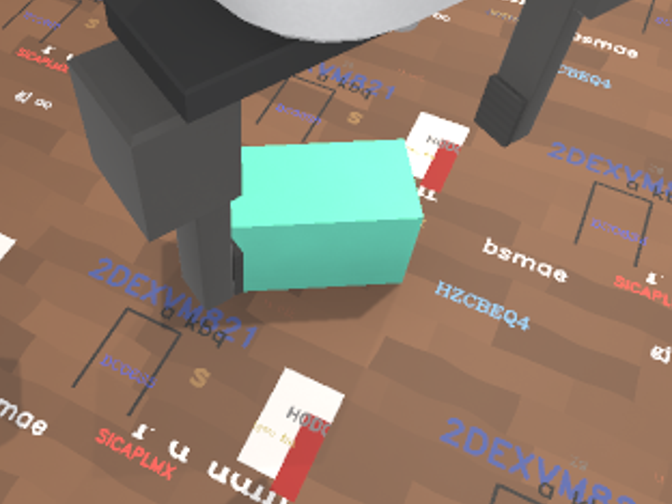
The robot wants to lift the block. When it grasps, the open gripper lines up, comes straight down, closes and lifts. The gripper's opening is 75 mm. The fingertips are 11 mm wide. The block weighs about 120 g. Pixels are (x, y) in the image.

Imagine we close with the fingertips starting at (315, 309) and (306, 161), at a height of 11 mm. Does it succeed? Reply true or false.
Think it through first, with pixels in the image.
Way in: clear.
The fingers overlap it by 34 mm from their tips.
Width at the pads: 38 mm
Once gripped, the pads press on it head-on.
Weight: about 120 g
Center of mass: (310, 217), 1 mm horizontally from the middle of where it's gripped
The pads can hold that.
Answer: true
